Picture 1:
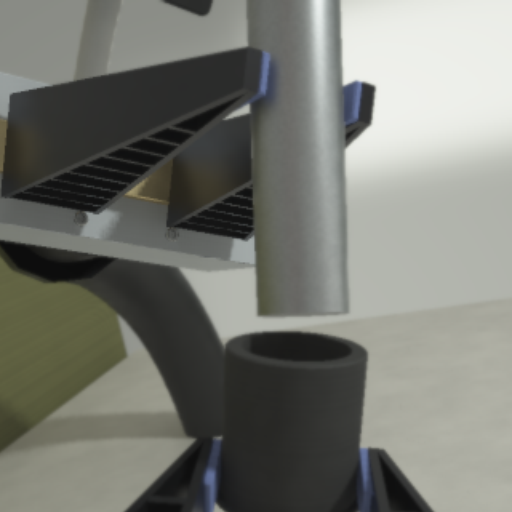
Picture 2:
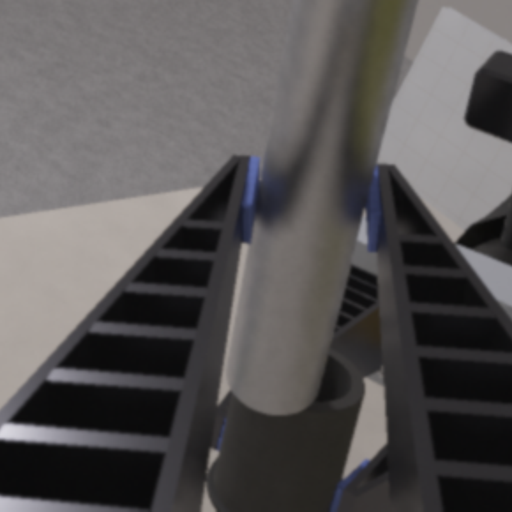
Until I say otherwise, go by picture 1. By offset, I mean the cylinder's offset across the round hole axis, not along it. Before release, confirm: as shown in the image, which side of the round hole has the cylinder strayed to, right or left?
Right
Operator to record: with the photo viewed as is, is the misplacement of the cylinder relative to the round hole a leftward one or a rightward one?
Rightward
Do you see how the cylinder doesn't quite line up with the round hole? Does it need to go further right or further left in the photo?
It needs to go further left.
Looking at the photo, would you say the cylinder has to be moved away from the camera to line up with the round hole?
No
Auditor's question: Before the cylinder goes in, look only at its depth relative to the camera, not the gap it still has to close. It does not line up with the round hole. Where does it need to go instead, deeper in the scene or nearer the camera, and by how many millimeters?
Nearer the camera, 14 mm
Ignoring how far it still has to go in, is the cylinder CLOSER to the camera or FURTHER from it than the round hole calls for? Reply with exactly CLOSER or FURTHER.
FURTHER
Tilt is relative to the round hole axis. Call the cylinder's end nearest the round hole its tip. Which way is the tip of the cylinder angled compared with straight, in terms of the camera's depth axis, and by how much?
Toward the camera, 14°
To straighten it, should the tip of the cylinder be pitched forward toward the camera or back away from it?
The tip should be pitched back away from the camera.
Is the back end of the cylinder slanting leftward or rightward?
It slants leftward.
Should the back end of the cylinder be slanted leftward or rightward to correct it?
It should be slanted rightward.
